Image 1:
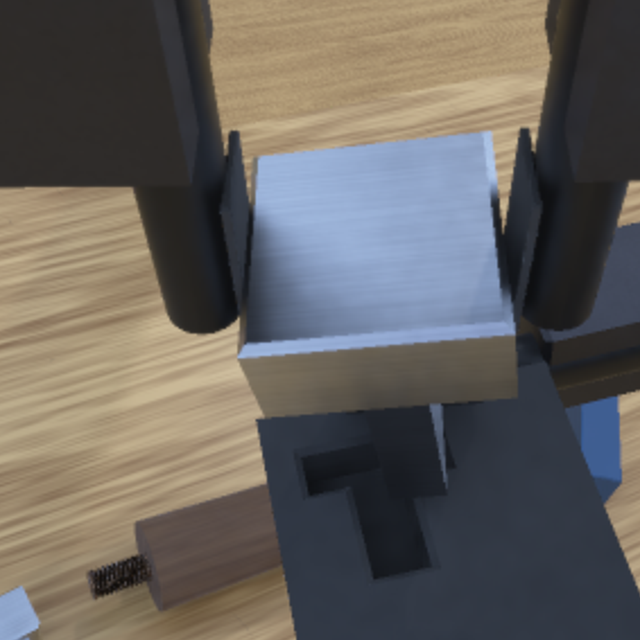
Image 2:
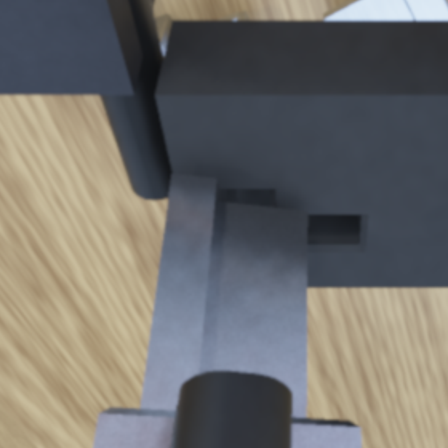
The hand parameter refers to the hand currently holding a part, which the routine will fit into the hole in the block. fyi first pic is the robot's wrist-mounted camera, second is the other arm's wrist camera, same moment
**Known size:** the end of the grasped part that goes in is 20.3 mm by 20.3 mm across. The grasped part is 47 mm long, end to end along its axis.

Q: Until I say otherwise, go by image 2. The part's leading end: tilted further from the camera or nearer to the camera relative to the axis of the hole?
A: Nearer
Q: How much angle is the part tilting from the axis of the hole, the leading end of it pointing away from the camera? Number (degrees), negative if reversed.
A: -8.1
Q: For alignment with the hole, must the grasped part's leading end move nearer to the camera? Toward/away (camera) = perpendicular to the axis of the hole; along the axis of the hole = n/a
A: No
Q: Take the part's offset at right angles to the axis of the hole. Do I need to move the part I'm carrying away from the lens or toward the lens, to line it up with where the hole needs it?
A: I need to move it away from the lens.
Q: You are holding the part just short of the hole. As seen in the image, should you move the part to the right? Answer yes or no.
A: Yes
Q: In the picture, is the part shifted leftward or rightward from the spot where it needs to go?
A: It's shifted leftward.
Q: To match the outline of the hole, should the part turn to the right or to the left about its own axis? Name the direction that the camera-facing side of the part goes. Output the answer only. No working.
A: Left
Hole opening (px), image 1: (385,502)
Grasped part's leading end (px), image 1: (416,432)
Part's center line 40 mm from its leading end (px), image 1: (379,270)
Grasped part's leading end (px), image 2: (236,217)
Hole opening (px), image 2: (296,234)
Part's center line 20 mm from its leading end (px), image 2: (227,345)
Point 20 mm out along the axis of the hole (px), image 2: (293,349)
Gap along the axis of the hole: 2 mm
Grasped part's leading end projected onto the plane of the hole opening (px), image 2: (237,207)
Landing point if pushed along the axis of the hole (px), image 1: (415,438)
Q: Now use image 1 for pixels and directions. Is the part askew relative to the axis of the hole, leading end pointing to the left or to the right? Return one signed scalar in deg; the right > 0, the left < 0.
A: 7.8
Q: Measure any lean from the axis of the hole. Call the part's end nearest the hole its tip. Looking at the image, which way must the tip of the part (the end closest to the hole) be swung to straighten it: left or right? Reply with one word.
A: left
